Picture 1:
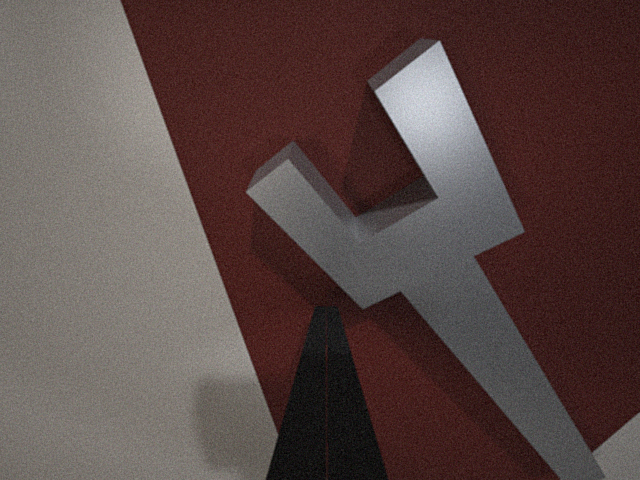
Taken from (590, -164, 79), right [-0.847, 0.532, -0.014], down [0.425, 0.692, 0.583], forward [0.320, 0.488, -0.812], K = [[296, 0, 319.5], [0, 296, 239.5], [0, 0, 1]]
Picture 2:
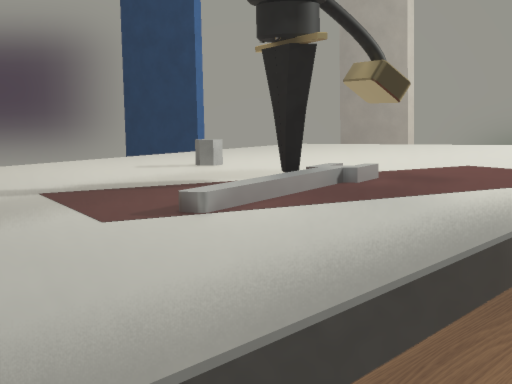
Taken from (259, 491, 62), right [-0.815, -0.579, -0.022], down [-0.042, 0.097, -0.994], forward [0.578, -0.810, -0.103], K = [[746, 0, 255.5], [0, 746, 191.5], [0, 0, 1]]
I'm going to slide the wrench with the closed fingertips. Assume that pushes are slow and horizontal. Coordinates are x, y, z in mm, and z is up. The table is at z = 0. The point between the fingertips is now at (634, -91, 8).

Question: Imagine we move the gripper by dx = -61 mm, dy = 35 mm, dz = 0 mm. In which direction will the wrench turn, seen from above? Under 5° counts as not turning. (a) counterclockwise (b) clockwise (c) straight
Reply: b
